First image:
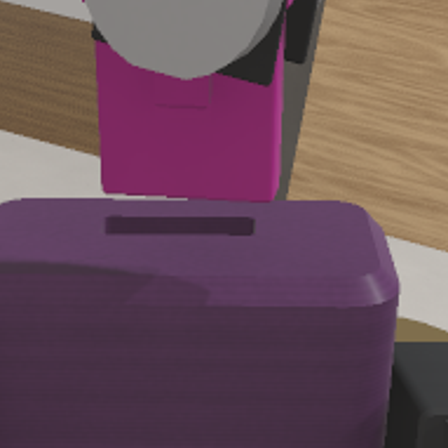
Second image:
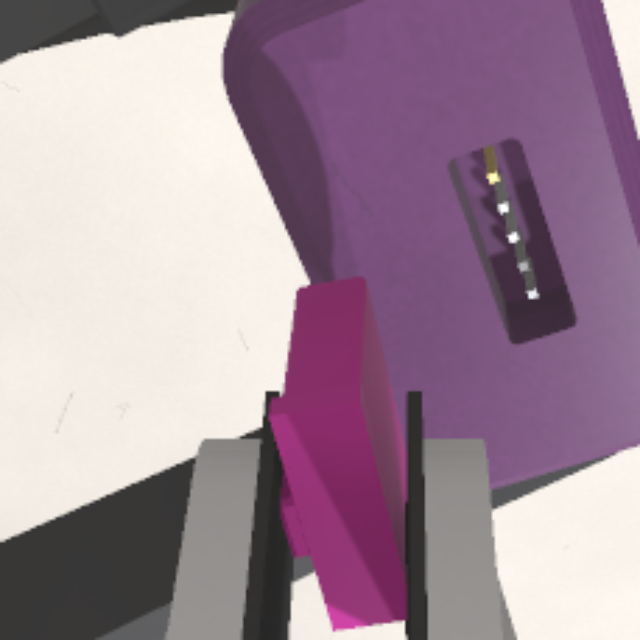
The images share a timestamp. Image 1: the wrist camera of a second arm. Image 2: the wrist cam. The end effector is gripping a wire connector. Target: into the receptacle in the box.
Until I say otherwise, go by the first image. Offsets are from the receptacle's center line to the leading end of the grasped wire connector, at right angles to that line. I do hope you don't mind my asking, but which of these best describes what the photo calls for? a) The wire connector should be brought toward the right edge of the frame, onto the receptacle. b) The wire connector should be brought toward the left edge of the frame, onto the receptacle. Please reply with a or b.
b
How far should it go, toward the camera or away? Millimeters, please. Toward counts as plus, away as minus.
-13.4 mm
